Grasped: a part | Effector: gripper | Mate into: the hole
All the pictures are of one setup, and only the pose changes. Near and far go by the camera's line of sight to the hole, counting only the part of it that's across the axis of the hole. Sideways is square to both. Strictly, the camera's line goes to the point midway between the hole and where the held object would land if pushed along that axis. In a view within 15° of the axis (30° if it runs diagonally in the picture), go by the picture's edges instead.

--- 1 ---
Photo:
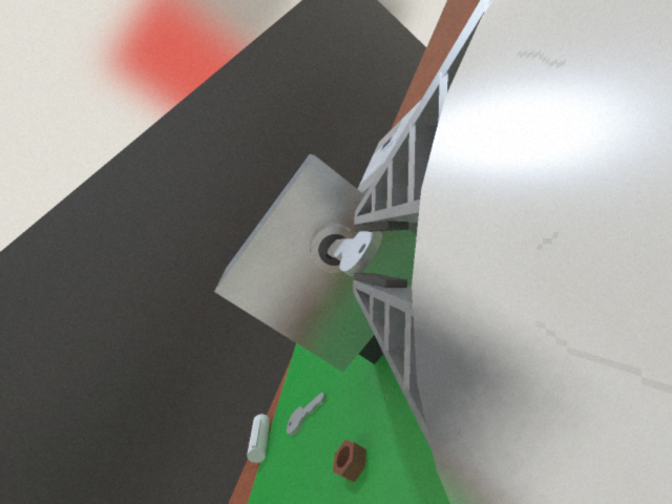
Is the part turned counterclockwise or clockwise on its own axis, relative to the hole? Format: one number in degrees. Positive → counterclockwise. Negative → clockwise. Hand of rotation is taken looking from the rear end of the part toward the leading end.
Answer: 2.2
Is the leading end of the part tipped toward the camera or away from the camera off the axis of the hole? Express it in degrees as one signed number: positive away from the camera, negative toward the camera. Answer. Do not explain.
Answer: 7.5
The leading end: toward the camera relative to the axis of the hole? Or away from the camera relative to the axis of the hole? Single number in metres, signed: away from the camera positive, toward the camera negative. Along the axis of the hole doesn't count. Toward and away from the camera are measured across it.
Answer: -0.0018
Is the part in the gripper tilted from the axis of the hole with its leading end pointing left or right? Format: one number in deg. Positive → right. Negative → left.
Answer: -15.4
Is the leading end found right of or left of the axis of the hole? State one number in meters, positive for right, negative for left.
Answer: -0.0010
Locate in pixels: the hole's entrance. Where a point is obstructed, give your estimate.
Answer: (334, 250)
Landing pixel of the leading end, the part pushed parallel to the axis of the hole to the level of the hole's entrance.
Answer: (331, 247)
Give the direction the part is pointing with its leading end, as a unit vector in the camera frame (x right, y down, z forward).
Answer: [-0.31, -0.03, 0.95]

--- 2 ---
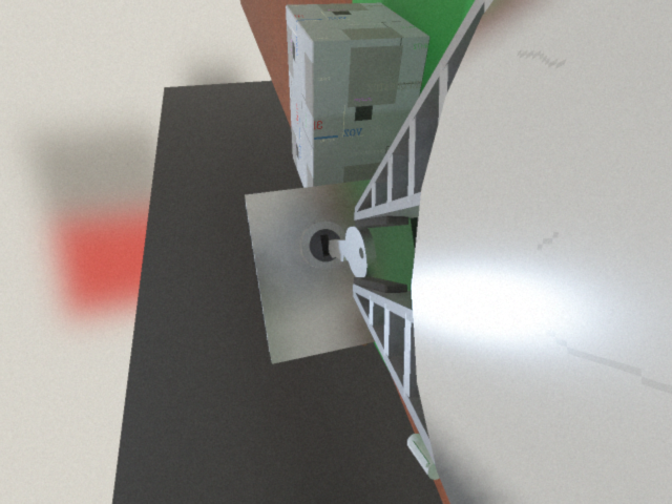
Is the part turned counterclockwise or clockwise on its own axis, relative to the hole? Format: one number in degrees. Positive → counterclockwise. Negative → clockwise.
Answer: 0.9
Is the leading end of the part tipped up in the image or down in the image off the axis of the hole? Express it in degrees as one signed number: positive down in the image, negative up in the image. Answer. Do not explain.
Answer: -0.6
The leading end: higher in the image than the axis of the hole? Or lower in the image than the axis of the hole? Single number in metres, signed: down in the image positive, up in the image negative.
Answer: 0.0019
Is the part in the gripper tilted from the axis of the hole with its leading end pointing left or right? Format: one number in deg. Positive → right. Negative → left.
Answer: -5.4
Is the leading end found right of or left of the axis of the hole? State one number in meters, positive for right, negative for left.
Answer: 0.0020
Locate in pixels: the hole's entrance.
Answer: (325, 245)
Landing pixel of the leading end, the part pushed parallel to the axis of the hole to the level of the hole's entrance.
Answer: (330, 249)
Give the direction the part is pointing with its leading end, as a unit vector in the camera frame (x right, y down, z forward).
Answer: [-0.31, -0.03, 0.95]

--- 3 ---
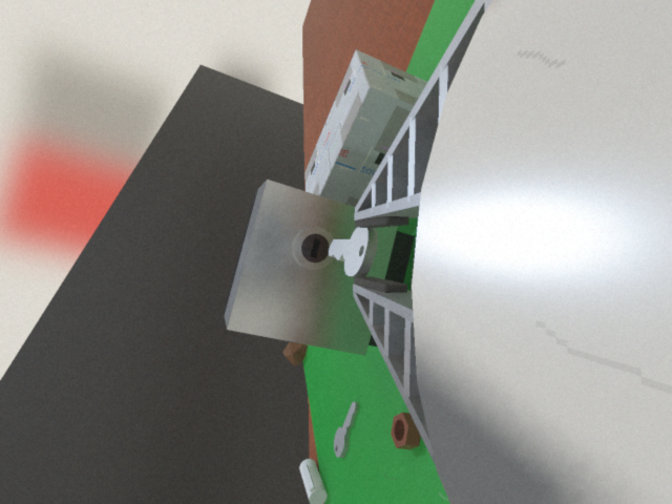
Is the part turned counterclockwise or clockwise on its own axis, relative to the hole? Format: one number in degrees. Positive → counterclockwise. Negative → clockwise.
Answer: 0.0
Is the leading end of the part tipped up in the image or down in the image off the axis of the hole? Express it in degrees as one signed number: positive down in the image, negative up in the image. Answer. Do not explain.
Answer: 0.0
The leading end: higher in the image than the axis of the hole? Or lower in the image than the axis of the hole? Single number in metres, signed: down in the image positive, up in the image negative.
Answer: 0.0002
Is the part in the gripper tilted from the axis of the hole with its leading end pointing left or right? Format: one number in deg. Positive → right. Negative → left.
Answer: 0.0
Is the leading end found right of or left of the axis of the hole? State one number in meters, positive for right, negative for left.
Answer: 0.0000
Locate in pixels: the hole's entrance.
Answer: (315, 248)
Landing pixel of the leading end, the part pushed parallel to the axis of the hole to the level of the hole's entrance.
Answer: (315, 248)
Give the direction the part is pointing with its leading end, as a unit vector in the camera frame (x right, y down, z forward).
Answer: [-0.31, -0.03, 0.95]

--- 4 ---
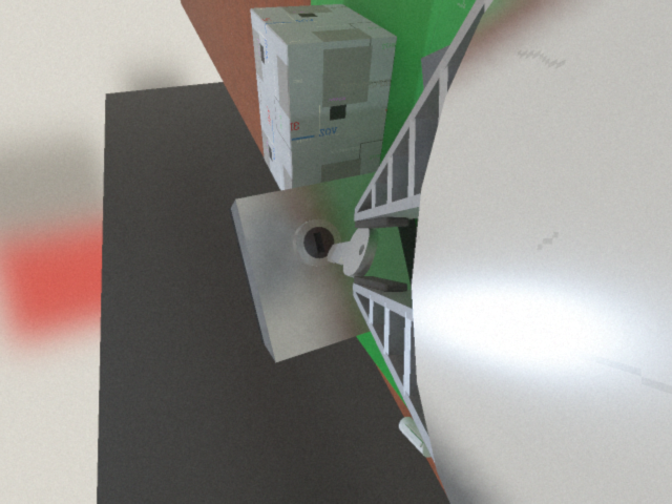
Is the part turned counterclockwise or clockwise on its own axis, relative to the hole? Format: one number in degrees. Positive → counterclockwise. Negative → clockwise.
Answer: -32.4
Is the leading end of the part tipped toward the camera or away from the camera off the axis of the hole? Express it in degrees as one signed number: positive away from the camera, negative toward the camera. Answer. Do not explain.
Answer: -0.6
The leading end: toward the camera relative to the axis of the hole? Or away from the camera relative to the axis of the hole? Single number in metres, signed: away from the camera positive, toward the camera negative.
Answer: 0.0021
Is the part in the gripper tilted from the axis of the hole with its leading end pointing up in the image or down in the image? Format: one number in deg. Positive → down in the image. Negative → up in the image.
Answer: 2.4
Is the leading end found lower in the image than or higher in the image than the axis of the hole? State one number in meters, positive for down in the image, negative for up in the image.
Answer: 0.0059
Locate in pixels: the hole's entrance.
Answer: (319, 242)
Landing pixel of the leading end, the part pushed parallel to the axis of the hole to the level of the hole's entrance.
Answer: (323, 255)
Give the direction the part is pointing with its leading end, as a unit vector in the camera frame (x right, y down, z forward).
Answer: [-0.32, 0.04, 0.95]

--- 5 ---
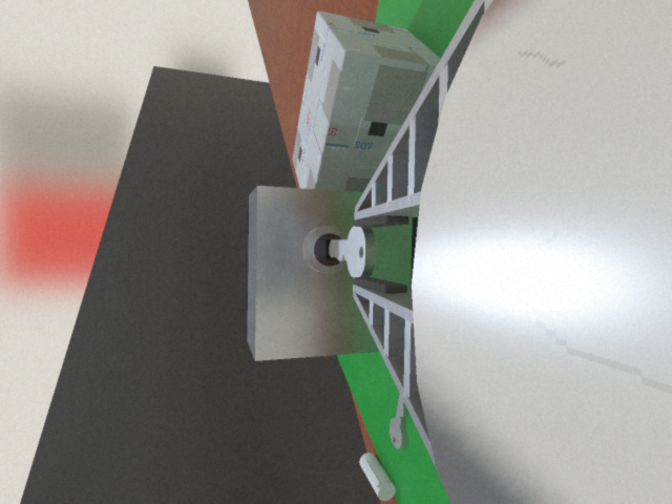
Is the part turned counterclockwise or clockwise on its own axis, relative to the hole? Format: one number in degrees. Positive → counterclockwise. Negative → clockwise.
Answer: 0.0
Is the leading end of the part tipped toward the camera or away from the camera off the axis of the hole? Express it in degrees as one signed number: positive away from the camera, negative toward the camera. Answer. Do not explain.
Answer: 0.0
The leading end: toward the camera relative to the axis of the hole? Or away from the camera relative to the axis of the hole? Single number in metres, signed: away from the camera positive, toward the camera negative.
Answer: 0.0000
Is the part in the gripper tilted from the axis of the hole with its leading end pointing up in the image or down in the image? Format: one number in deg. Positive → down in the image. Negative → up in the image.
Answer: 0.0
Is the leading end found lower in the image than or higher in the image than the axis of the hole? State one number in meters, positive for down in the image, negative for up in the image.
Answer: 0.0000
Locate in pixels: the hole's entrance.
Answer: (329, 249)
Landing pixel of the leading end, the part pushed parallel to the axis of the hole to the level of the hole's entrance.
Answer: (329, 249)
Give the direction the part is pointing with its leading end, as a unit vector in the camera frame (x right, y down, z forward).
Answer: [-0.31, -0.03, 0.95]

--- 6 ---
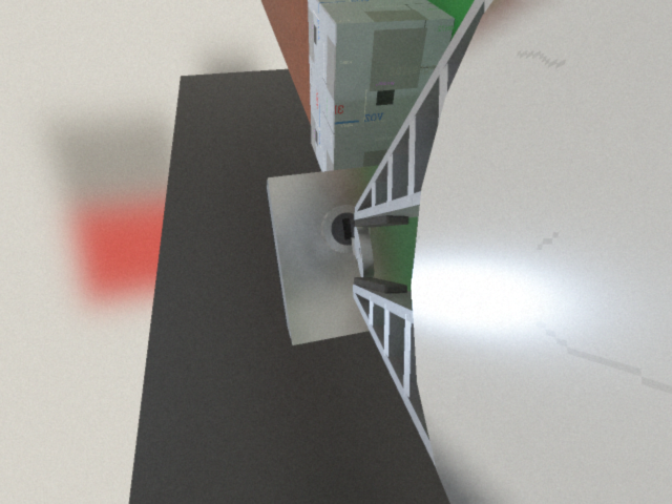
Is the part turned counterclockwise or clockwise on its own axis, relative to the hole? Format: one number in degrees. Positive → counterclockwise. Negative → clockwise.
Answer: -0.3
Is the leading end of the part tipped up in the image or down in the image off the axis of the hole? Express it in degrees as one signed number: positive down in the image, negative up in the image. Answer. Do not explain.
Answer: -1.0
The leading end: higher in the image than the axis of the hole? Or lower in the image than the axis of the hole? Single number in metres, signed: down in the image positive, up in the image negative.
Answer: 0.0080
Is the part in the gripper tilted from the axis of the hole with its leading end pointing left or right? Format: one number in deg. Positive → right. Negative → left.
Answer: 8.3
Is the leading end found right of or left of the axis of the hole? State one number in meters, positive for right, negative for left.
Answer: 0.0029
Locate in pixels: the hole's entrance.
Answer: (347, 228)
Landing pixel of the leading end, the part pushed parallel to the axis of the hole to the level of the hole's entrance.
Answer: (353, 246)
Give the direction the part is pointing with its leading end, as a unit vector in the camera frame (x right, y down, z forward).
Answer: [-0.04, -0.06, 1.00]

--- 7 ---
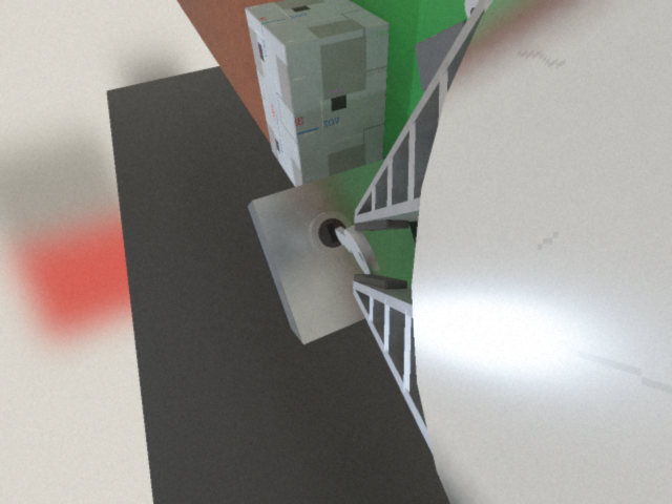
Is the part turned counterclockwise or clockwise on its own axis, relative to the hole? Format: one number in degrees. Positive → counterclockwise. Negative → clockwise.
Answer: 8.7
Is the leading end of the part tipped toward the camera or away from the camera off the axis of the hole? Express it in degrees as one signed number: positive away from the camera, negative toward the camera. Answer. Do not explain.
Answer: 4.2
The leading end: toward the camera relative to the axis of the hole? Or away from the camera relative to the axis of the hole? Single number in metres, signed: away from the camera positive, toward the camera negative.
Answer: -0.0032
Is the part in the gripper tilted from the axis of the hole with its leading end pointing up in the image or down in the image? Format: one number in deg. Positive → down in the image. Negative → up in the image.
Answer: -9.4
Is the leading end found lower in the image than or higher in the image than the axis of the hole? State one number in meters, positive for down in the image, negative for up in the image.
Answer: 0.0013
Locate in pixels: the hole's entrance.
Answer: (332, 233)
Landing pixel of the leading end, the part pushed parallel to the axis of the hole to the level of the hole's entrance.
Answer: (326, 235)
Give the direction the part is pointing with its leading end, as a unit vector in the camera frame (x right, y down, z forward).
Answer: [-0.21, -0.20, 0.96]
